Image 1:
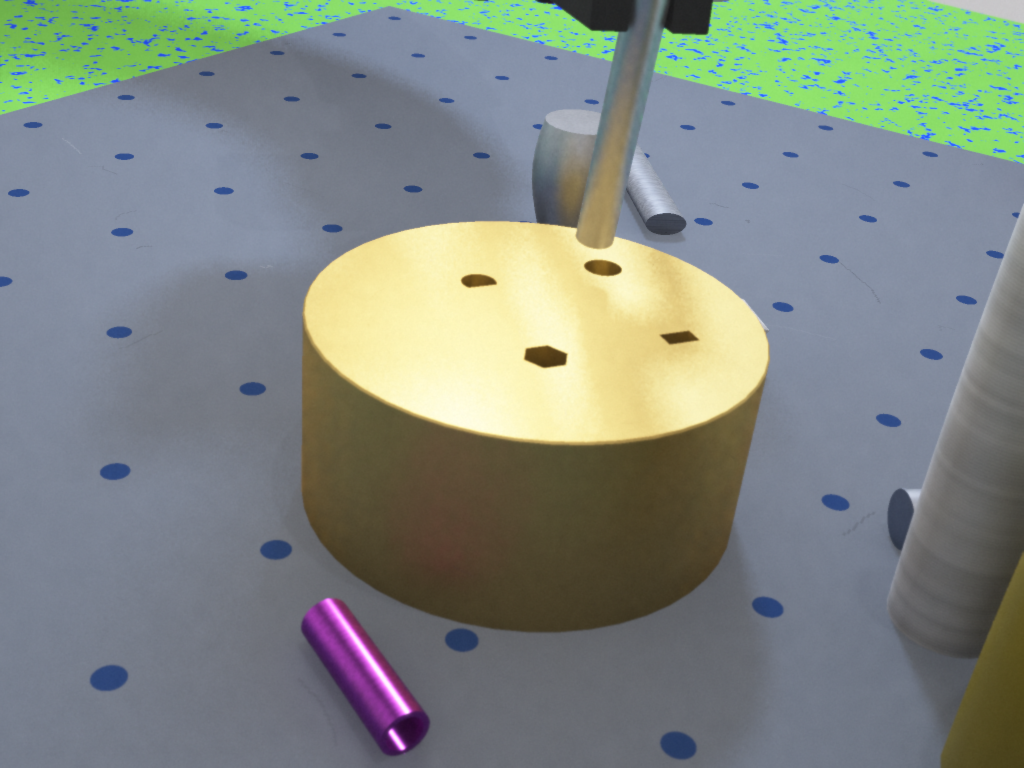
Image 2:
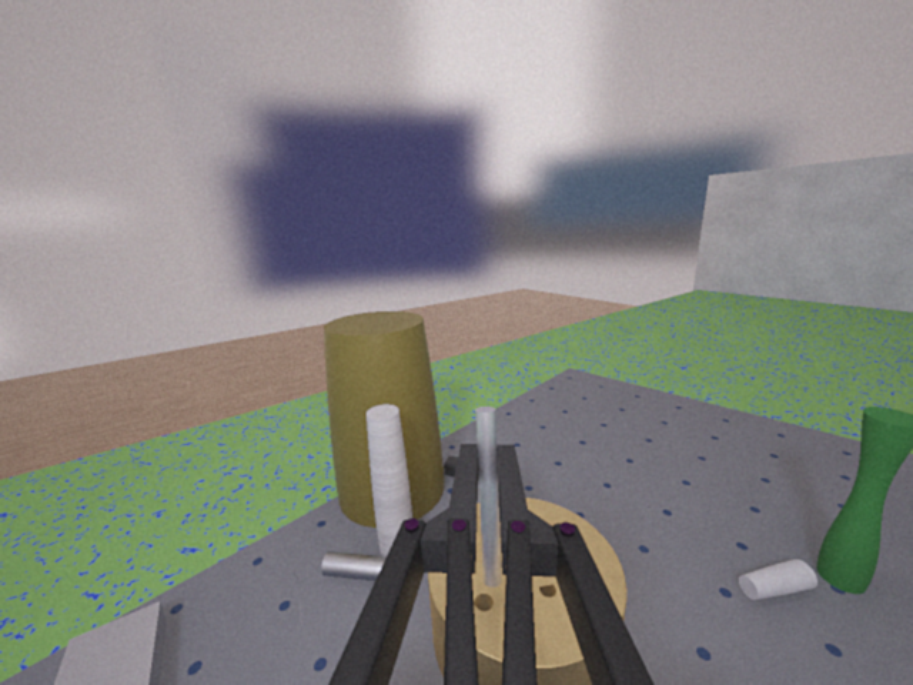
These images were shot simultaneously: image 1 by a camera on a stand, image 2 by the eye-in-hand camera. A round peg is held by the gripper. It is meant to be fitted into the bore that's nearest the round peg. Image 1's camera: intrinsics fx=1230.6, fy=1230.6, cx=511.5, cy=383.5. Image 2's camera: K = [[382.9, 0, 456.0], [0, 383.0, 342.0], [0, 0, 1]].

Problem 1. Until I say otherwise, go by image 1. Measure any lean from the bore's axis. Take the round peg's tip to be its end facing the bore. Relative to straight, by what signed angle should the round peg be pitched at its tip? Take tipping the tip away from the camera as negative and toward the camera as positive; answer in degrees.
+9°

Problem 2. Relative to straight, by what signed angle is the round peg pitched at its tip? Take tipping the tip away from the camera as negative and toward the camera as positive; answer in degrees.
-9°

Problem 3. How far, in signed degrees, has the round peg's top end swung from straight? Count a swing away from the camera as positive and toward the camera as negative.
-9°

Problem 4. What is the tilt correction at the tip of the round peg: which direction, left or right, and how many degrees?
Right, 4°

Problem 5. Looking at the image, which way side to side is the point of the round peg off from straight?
Left

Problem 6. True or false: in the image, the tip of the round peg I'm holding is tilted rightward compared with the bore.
False

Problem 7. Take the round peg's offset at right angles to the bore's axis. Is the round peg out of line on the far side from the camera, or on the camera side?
On the camera side, 5 mm.

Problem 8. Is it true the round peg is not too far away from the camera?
Yes

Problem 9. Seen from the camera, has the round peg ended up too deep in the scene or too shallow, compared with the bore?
Too shallow

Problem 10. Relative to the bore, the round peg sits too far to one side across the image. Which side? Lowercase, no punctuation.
left
